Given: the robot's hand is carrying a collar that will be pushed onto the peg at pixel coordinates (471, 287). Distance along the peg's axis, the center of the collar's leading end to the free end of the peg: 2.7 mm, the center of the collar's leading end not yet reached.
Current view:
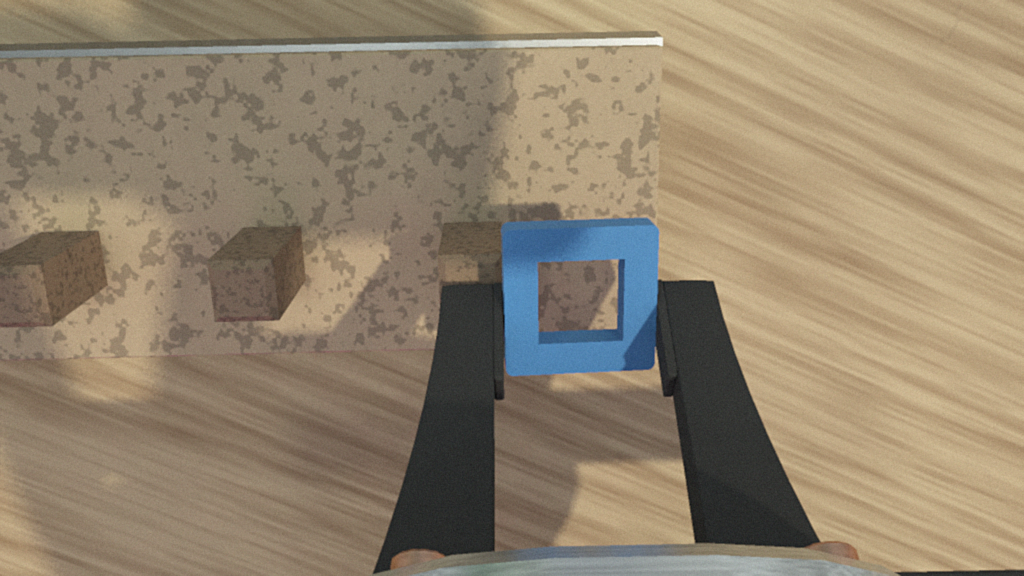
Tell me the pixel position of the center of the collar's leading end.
[576, 291]

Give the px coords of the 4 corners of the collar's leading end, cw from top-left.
[500, 221], [651, 216], [647, 356], [504, 362]

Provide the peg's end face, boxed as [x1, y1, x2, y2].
[445, 263, 496, 311]

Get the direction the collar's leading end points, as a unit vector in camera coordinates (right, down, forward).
[-0.07, -0.31, 0.95]

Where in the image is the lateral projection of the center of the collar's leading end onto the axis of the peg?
[470, 293]

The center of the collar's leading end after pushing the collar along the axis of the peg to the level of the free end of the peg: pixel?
[574, 285]

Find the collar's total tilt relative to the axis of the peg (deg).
2
